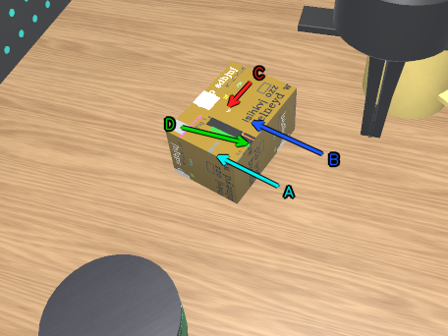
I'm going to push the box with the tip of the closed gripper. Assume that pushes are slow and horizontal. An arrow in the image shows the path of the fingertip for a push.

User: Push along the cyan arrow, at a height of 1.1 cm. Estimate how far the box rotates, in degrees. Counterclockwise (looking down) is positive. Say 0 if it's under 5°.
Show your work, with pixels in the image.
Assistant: The push goes from [277, 185] to [218, 156].
In the image, it goes mostly left.
The center of mass is at [234, 129]. Projected to the push's height, it's at [235, 141].
The push's line passes below the center of mass.
Pushing left, below the center of mass, turns it clockwise.
Answer: -34
